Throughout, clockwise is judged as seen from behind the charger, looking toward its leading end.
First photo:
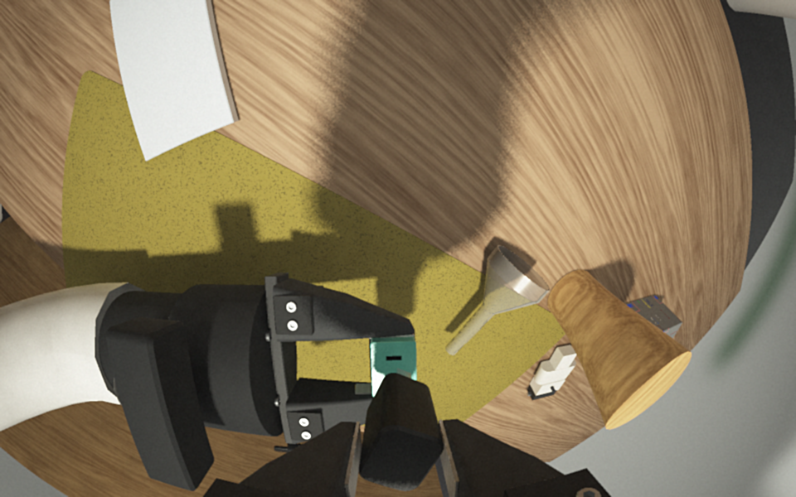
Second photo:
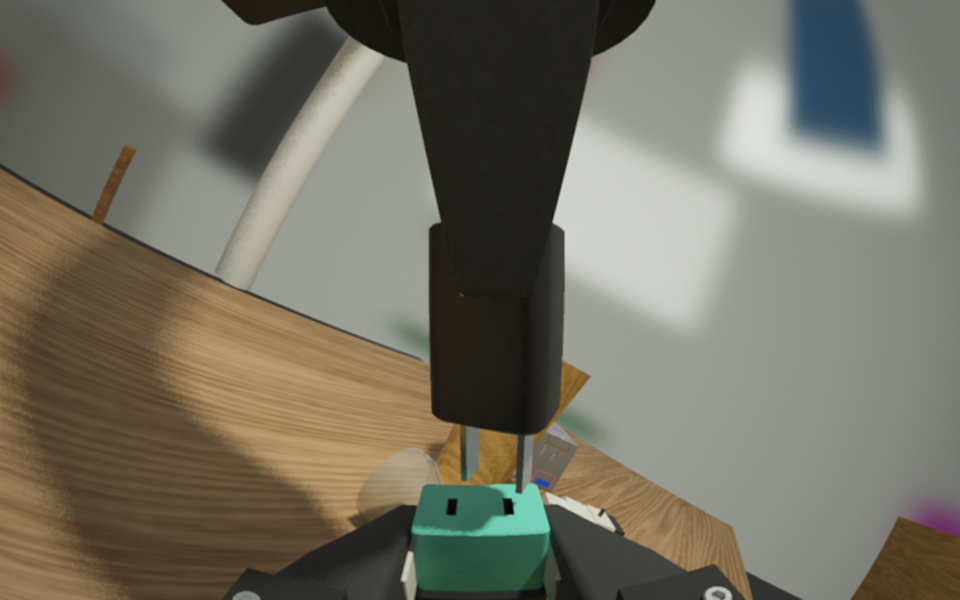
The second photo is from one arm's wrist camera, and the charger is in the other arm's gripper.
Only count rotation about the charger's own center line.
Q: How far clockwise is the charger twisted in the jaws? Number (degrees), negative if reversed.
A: +25.2
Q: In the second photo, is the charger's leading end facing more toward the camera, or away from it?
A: away
